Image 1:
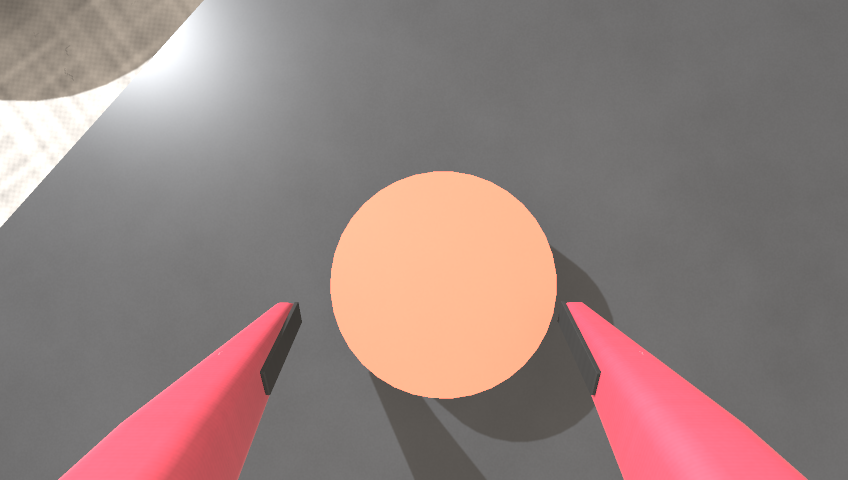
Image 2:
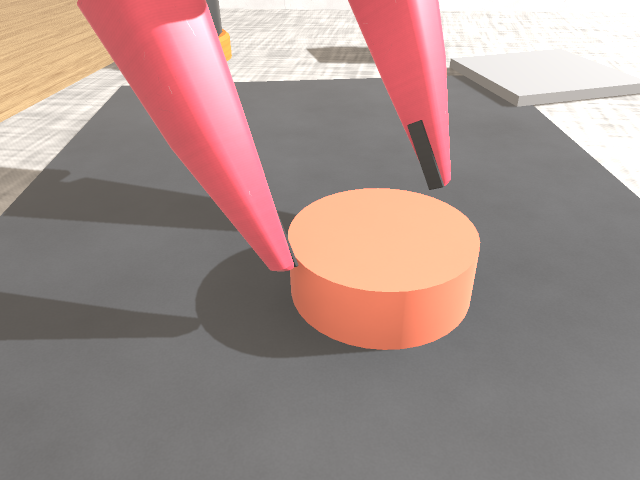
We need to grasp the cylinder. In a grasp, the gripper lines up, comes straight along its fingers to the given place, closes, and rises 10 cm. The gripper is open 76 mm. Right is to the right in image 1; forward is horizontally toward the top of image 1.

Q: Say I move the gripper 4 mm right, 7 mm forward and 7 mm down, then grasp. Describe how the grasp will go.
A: It's held firmly, and lifts cleanly.

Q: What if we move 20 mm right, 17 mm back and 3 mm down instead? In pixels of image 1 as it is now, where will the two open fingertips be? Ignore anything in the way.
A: [367, 369] and [623, 368]

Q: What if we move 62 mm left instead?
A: [92, 311] and [347, 310]

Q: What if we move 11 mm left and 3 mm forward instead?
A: [262, 300] and [519, 299]

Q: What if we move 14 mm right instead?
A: [346, 311] and [605, 311]

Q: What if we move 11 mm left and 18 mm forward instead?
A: [263, 251] and [520, 250]

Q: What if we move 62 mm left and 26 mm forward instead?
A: [95, 223] and [347, 222]

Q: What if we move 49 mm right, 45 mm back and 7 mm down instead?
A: [465, 459] and [717, 459]

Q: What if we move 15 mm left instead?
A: [251, 311] and [508, 311]
